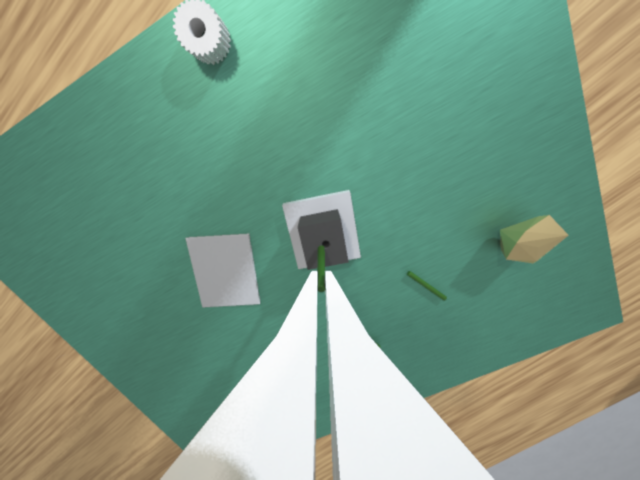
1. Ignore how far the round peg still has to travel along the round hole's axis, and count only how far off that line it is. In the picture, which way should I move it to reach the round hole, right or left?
right

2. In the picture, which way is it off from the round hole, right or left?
left

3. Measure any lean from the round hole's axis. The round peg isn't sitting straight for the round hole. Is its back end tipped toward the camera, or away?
Away

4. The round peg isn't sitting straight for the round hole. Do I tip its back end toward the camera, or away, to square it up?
Toward

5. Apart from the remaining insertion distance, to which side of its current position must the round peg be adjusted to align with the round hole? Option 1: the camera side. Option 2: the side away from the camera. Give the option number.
1

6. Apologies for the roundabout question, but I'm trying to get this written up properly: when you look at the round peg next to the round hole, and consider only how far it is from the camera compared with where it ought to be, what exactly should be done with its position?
Move it closer to the camera

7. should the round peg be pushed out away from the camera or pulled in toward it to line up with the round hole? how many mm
pulled in toward the camera, 1.8 mm
